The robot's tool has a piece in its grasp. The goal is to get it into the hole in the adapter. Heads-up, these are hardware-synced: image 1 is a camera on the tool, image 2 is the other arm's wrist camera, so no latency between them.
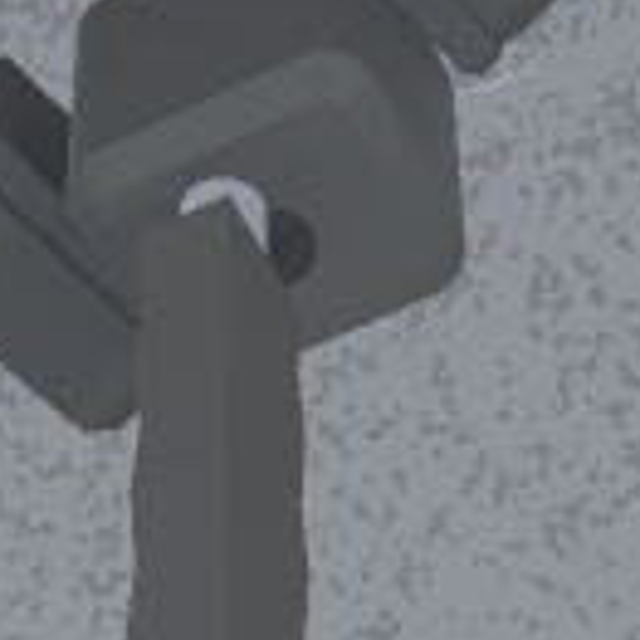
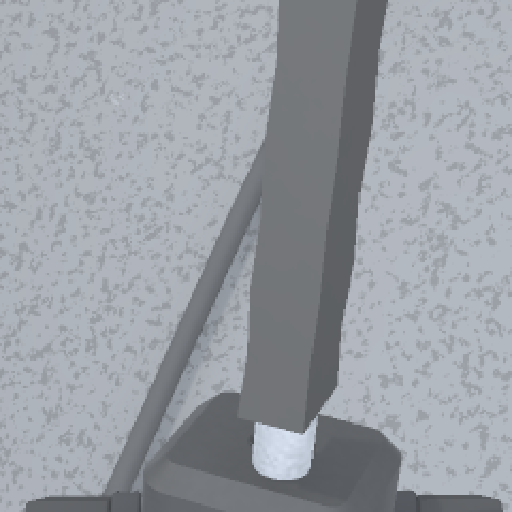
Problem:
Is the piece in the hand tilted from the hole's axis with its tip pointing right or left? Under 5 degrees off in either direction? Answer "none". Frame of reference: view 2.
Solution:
none

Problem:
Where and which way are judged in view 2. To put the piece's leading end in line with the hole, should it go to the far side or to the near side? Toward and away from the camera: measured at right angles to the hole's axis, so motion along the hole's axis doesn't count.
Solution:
Far side
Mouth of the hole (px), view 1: (266, 251)
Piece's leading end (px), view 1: (222, 213)
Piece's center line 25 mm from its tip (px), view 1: (220, 544)
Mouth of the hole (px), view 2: (283, 444)
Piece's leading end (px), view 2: (281, 464)
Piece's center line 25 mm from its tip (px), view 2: (321, 122)
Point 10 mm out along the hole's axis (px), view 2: (297, 319)
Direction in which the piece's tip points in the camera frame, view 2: [-0.11, 0.87, 0.48]
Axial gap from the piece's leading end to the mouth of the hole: 0.2 mm
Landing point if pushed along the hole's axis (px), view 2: (280, 466)
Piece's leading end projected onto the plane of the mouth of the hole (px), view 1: (222, 212)
